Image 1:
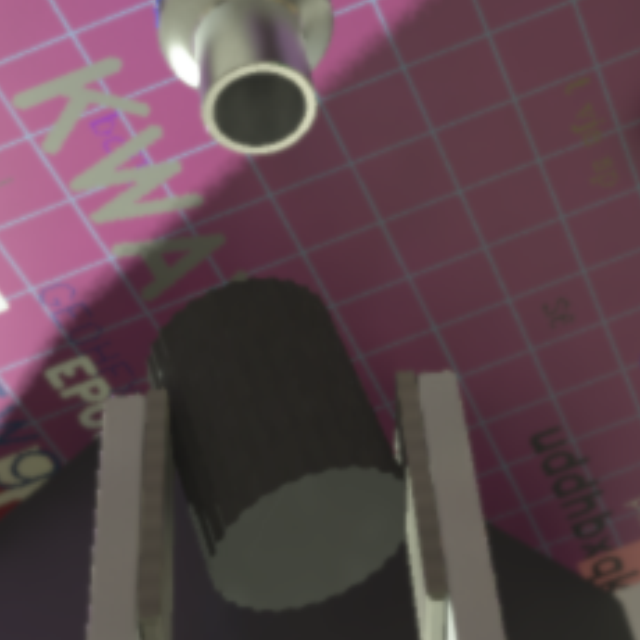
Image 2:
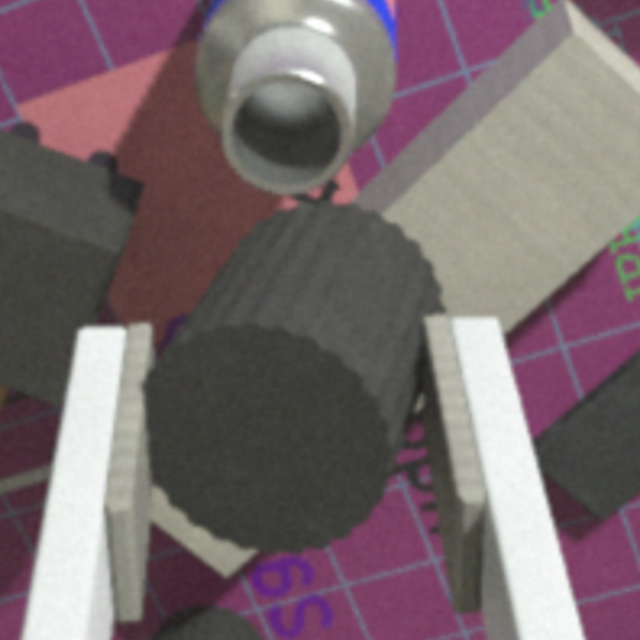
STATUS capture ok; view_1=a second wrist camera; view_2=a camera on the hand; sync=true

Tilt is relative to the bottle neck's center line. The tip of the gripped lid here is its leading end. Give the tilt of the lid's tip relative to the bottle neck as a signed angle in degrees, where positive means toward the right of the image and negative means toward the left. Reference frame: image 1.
-11°
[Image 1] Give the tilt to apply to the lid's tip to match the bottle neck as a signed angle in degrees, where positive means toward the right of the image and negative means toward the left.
+11°
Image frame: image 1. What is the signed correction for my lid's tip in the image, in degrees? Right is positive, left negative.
11°
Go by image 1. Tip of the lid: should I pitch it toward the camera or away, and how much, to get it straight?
Away, 3°
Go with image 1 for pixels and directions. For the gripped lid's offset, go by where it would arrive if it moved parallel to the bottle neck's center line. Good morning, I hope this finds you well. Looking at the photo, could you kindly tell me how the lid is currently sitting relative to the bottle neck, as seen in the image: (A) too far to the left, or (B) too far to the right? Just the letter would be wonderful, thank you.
A
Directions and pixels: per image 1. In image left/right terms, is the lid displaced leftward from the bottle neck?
Yes
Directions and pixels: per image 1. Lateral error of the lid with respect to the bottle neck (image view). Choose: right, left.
Left
